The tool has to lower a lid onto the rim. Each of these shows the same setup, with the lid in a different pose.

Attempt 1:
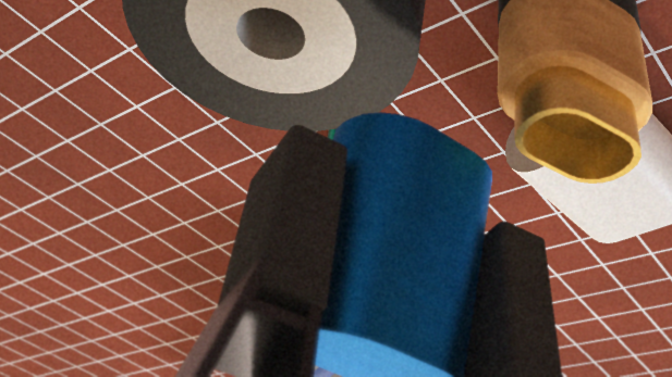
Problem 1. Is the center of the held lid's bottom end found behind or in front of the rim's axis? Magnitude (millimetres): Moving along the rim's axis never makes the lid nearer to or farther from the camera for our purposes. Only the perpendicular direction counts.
2 mm behind
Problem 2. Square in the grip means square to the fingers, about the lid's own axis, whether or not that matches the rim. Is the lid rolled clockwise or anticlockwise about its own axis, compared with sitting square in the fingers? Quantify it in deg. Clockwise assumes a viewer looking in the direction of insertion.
7.8° clockwise
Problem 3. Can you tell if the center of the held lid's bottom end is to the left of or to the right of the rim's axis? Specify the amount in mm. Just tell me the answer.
25 mm left
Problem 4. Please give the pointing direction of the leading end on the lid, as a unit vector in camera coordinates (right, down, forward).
[0.20, -0.80, 0.56]

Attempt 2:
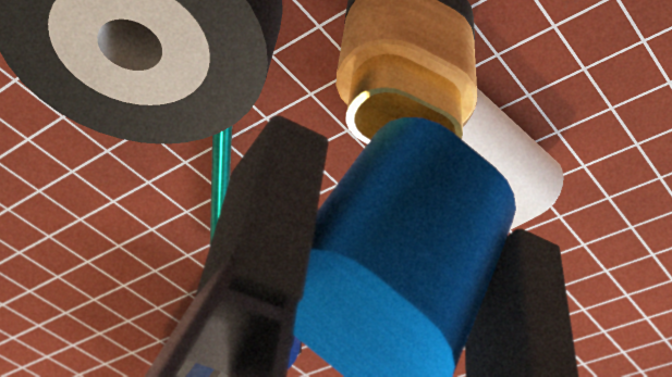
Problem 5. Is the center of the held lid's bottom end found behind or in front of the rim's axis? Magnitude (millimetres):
4 mm behind
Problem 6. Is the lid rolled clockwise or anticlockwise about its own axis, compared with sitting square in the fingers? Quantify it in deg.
0.4° anticlockwise
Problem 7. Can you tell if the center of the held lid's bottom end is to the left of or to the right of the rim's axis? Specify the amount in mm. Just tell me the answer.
6 mm right
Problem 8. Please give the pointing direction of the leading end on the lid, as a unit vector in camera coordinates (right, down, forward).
[0.37, -0.47, 0.80]

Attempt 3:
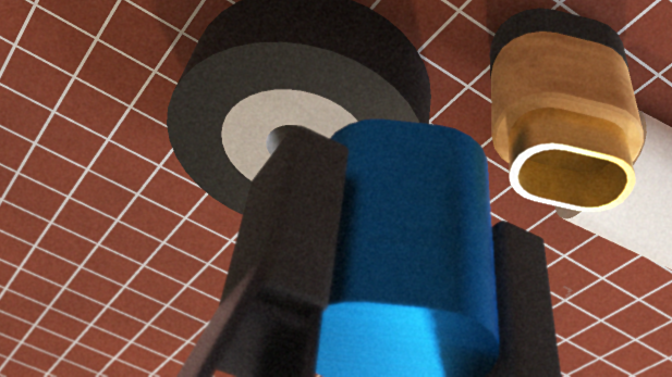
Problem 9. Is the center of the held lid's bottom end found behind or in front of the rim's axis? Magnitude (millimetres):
5 mm in front
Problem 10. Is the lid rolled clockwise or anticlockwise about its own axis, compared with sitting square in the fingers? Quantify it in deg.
26.5° anticlockwise
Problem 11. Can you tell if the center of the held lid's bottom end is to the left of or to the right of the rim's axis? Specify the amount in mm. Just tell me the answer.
27 mm left
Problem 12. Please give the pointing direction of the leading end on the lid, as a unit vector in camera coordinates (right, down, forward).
[0.05, -0.65, 0.76]

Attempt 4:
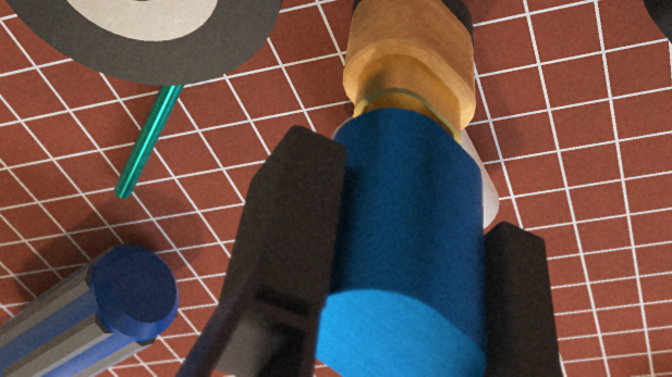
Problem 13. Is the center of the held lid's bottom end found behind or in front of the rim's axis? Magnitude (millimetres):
0 mm
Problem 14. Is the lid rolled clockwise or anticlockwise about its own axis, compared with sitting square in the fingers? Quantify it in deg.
19.6° clockwise
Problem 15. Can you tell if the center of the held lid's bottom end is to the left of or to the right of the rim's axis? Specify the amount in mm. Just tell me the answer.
0 mm
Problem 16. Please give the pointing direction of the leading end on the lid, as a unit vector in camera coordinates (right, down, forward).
[0.07, -0.64, 0.76]

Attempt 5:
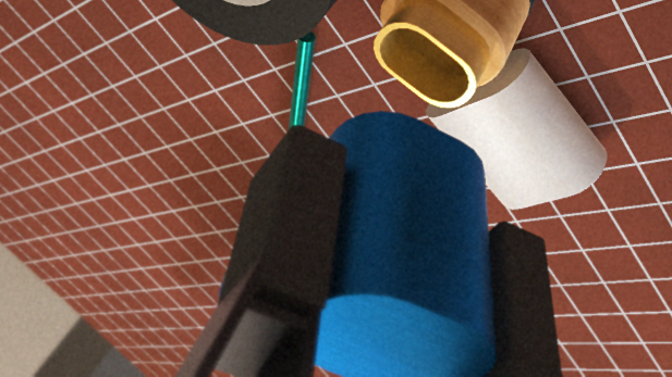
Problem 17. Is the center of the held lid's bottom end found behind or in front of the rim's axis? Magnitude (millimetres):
1 mm behind
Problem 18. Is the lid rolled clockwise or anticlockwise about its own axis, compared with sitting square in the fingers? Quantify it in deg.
0.0°
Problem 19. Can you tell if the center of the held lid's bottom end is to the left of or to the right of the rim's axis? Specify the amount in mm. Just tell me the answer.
5 mm right
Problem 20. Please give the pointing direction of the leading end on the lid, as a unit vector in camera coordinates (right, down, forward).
[0.05, -0.65, 0.76]

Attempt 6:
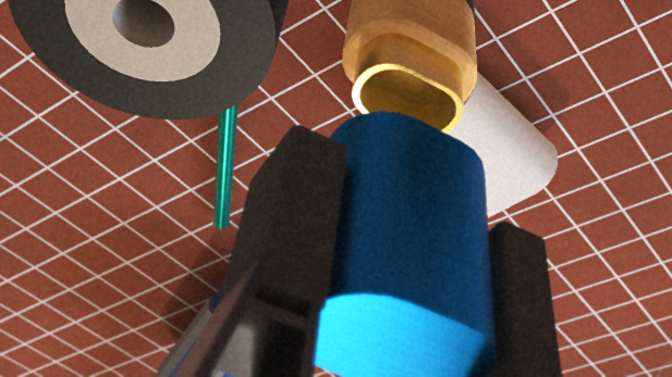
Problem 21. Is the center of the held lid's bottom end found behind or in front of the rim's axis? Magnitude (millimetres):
0 mm
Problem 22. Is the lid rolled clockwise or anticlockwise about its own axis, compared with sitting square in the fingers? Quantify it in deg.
0.0°
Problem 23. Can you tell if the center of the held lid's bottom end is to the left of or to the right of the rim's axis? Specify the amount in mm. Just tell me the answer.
0 mm
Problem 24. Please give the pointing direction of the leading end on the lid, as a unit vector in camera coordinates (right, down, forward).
[0.05, -0.65, 0.76]

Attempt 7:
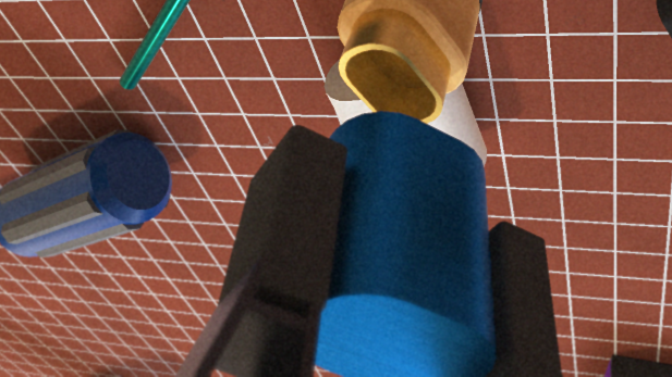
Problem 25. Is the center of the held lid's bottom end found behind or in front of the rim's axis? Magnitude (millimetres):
4 mm behind
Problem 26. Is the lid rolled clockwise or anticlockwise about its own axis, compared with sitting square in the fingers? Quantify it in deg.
0.0°
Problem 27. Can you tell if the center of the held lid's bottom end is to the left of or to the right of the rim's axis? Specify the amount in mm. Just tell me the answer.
6 mm right
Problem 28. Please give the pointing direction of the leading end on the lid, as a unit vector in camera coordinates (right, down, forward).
[0.05, -0.65, 0.76]

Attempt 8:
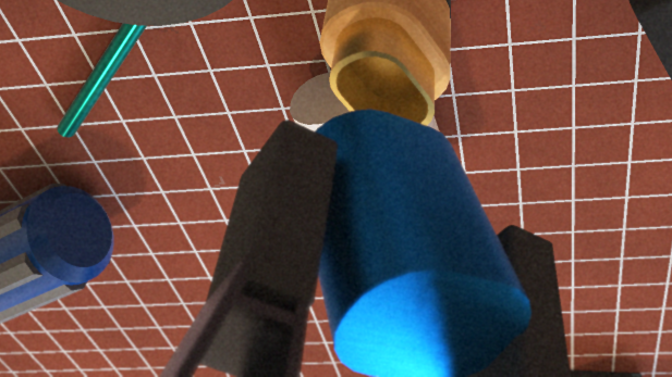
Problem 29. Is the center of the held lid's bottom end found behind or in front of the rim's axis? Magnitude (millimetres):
5 mm behind
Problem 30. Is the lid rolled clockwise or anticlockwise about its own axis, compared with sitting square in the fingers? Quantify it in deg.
1.7° anticlockwise
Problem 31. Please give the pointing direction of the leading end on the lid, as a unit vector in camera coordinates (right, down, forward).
[-0.25, -0.56, 0.79]
